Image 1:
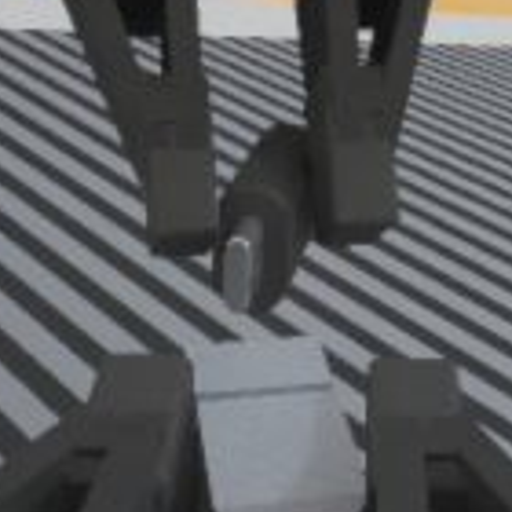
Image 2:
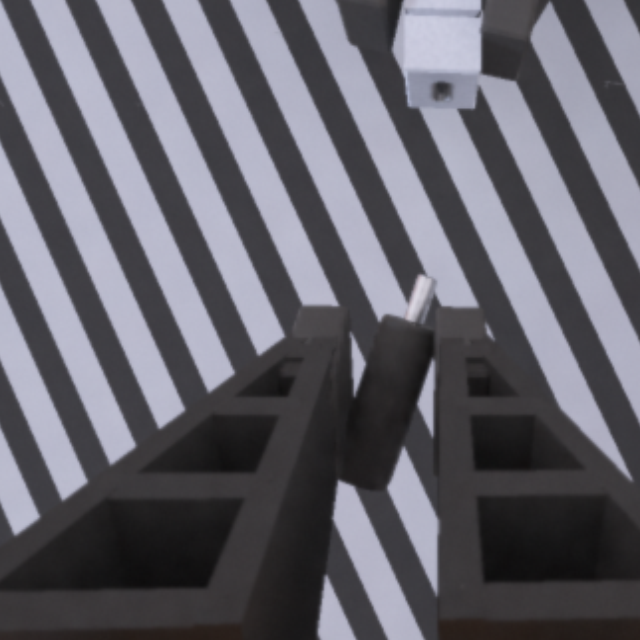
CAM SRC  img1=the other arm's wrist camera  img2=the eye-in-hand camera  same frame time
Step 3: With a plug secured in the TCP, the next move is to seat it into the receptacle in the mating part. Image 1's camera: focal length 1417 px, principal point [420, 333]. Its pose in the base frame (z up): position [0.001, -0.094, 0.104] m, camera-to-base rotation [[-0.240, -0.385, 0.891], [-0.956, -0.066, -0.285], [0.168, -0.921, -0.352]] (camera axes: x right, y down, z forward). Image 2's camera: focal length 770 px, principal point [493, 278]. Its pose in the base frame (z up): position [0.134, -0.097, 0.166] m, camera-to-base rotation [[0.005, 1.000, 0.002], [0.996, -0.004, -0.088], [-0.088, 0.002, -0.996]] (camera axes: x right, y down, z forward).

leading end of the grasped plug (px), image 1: [236, 277]
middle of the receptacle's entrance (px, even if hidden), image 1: [254, 423]
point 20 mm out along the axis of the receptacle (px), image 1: [228, 313]
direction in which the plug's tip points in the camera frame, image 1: [-0.09, 0.42, -0.90]
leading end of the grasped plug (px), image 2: [428, 277]
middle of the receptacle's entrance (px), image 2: [442, 91]
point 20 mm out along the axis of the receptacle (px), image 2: [440, 224]
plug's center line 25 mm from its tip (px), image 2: [372, 441]
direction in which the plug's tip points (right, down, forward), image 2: [0.31, -0.95, 0.05]
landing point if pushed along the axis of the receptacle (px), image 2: [430, 91]
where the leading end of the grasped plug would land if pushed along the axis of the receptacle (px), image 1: [273, 422]

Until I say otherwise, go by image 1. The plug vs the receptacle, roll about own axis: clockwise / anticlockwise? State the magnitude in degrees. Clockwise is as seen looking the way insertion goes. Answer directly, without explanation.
anticlockwise, 3.4°

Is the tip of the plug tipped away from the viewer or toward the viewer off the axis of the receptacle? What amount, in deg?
toward, 7.0°

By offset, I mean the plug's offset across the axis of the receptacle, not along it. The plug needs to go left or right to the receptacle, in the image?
Left

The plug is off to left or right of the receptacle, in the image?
Right

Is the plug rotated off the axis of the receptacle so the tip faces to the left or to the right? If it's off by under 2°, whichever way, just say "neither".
left

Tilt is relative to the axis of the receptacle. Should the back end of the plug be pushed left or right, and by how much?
Left, 16.9°
